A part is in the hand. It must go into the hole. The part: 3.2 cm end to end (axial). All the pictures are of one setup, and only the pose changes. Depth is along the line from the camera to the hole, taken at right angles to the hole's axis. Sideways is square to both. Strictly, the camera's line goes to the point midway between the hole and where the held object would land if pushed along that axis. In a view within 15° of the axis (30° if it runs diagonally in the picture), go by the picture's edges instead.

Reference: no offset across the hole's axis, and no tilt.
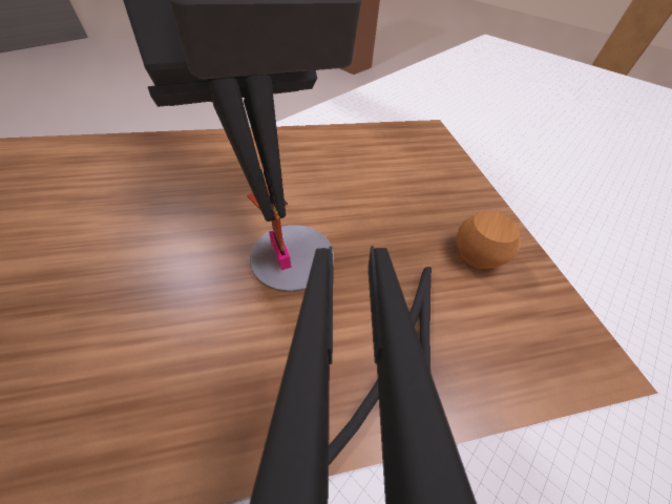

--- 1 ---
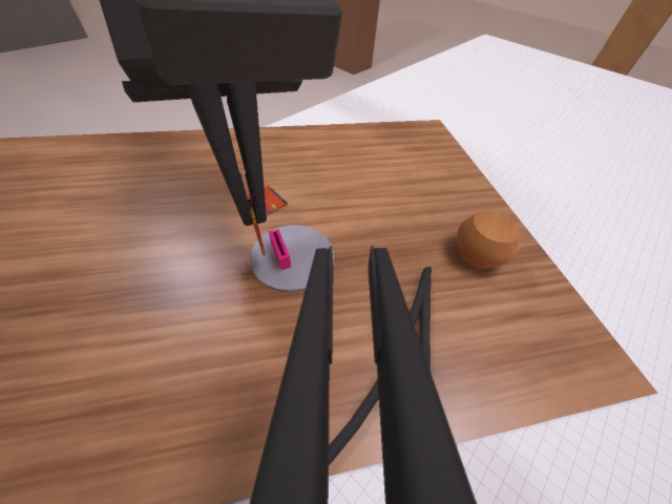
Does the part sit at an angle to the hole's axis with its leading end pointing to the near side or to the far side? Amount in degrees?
2 degrees to the near side
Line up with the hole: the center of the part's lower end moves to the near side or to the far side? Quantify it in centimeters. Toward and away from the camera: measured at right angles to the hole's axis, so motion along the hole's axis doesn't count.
0.22 cm to the far side
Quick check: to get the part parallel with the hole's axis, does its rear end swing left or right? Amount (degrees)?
3 degrees right
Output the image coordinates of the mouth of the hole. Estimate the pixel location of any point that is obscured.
(279, 243)
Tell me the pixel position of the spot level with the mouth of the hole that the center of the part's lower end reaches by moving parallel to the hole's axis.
(262, 248)

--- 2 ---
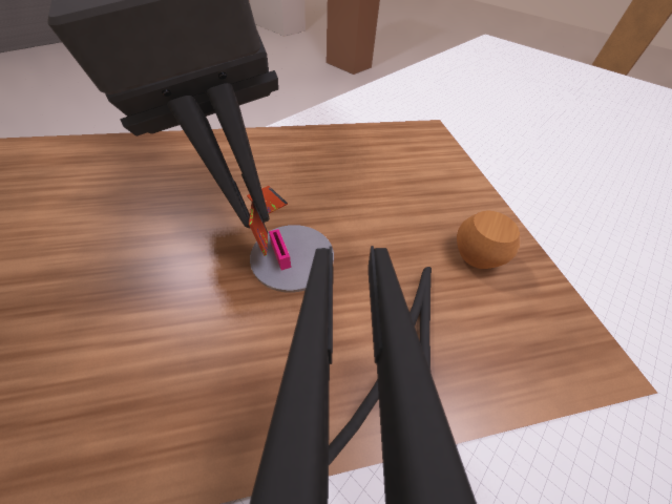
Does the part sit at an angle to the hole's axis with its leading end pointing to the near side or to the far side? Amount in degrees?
4 degrees to the near side
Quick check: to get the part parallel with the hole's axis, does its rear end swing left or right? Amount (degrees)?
9 degrees right
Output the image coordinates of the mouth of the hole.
(279, 243)
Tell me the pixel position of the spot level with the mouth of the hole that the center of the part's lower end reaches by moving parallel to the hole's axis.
(266, 244)

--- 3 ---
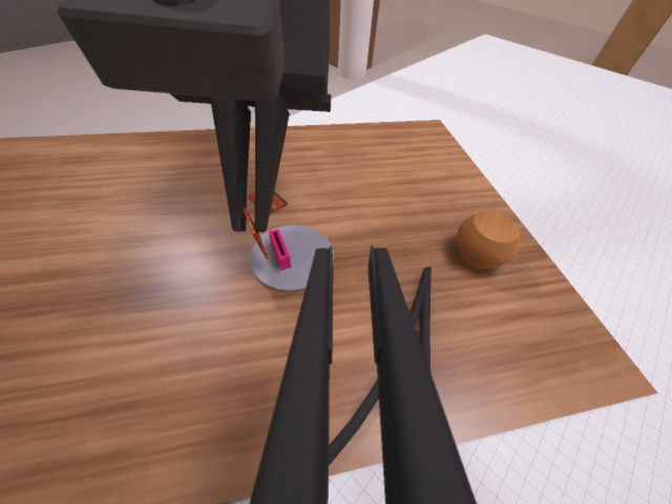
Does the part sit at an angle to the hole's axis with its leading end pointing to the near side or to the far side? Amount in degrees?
5 degrees to the far side
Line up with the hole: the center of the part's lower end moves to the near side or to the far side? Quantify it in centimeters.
0.16 cm to the far side
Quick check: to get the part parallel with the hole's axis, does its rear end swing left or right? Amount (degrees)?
9 degrees right
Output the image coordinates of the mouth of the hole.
(279, 243)
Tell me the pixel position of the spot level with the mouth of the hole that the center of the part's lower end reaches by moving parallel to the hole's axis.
(263, 247)

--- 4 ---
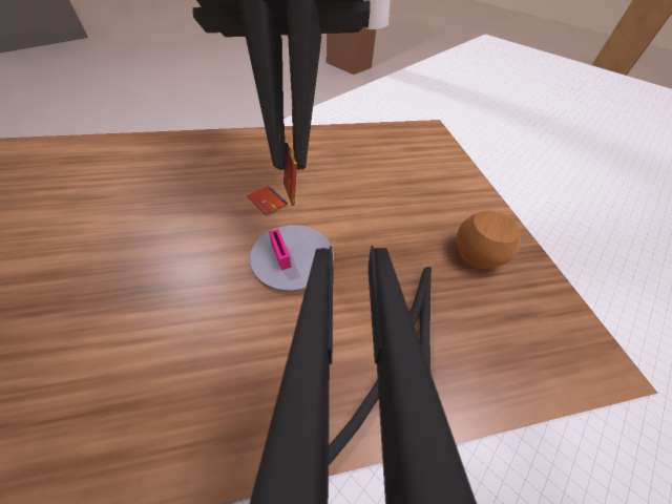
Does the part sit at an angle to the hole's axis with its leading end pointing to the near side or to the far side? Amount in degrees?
1 degree to the near side
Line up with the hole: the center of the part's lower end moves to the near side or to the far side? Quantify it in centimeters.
1.14 cm to the near side
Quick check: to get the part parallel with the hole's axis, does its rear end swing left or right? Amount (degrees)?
6 degrees left
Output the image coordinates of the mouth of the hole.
(279, 243)
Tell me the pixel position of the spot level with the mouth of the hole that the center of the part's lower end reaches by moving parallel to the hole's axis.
(292, 230)

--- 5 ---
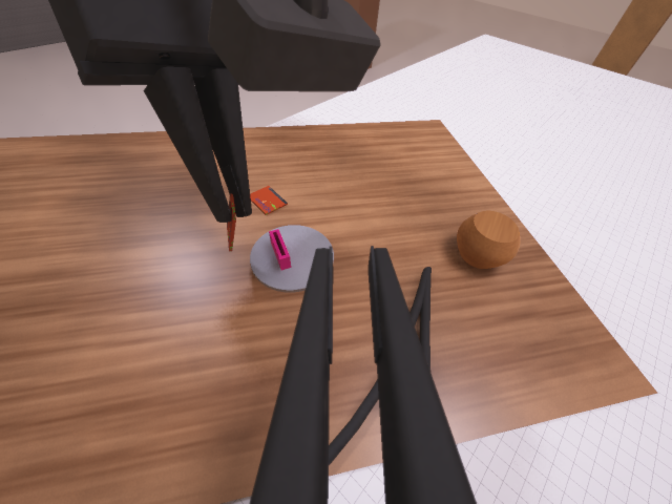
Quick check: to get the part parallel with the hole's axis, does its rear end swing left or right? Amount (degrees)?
16 degrees left
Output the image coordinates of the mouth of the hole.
(279, 243)
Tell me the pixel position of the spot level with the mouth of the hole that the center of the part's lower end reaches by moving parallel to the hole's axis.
(232, 246)

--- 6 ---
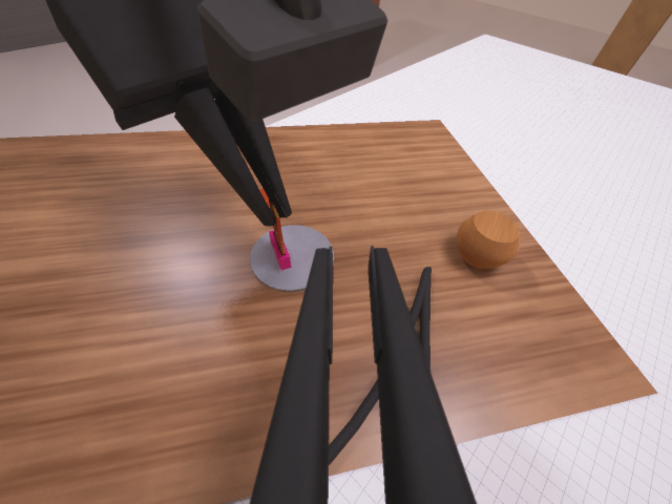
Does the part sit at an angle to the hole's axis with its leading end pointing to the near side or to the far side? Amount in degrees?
9 degrees to the near side
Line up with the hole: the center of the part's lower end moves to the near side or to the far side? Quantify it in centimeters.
0.35 cm to the far side
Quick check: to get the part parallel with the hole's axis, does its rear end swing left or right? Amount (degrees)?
1 degree right
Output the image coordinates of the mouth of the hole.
(279, 243)
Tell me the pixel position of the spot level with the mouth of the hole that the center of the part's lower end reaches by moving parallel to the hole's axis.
(280, 246)

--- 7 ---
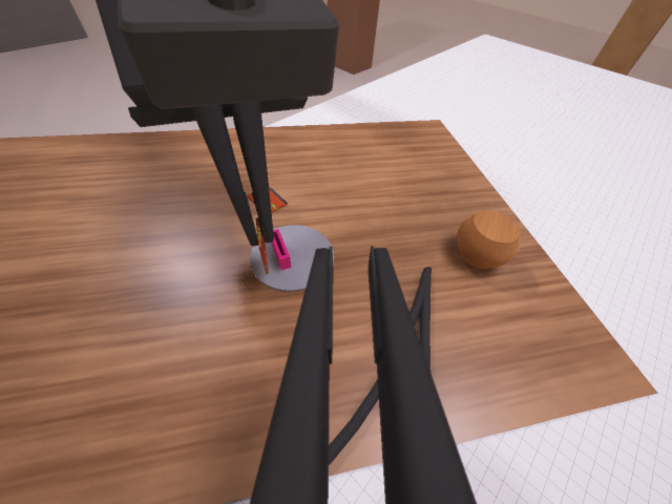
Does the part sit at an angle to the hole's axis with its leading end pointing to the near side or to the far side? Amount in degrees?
4 degrees to the far side
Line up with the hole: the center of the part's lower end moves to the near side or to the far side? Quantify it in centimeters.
1.49 cm to the far side
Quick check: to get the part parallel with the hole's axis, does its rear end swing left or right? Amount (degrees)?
1 degree right
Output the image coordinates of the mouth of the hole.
(279, 243)
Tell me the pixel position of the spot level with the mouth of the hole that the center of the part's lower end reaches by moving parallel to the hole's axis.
(266, 261)
